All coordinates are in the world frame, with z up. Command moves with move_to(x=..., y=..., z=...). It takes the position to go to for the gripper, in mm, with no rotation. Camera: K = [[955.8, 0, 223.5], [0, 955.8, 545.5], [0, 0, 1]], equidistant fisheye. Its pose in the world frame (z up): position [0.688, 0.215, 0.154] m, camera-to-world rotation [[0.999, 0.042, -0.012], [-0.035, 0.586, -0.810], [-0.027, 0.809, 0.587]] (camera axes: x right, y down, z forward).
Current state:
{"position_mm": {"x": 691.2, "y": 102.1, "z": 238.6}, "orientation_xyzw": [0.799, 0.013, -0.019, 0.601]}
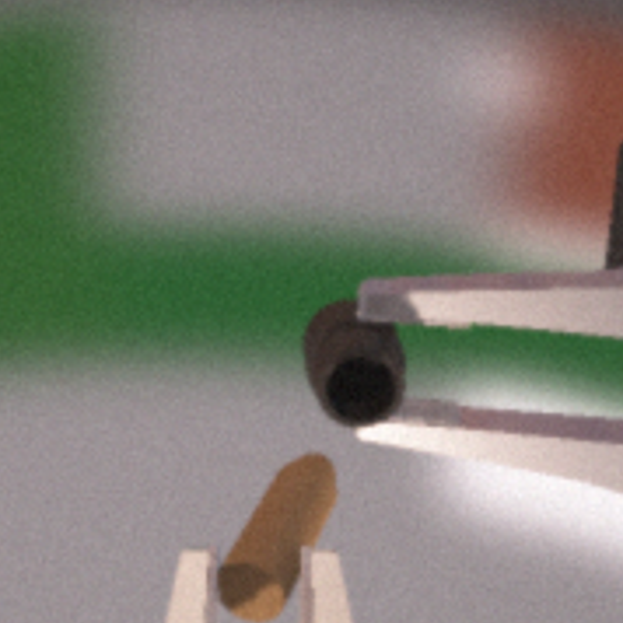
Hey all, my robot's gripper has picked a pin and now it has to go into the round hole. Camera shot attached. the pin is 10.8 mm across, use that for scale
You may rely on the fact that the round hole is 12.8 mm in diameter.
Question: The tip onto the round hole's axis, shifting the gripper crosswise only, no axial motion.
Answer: move_to(x=699.3, y=101.7, z=229.7)
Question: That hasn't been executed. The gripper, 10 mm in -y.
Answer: move_to(x=691.2, y=92.1, z=238.6)
